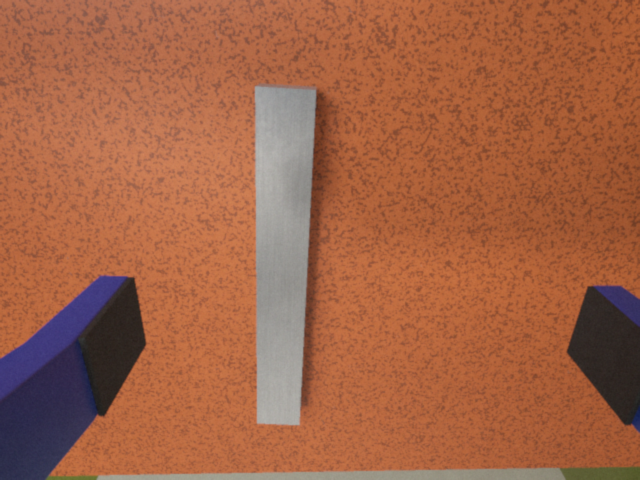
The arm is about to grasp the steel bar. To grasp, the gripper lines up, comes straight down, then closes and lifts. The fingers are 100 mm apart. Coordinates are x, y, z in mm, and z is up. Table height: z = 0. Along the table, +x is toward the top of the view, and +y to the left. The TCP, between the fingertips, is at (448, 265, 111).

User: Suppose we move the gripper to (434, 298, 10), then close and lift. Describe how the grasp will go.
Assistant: It's held firmly, and lifts cleanly.

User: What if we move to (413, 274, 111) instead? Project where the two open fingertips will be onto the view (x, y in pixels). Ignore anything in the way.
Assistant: (128, 424) and (506, 430)

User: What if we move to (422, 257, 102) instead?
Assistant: (200, 373) and (562, 380)

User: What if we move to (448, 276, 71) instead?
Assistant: (153, 238) and (470, 245)

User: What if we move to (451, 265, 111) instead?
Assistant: (139, 302) and (578, 310)
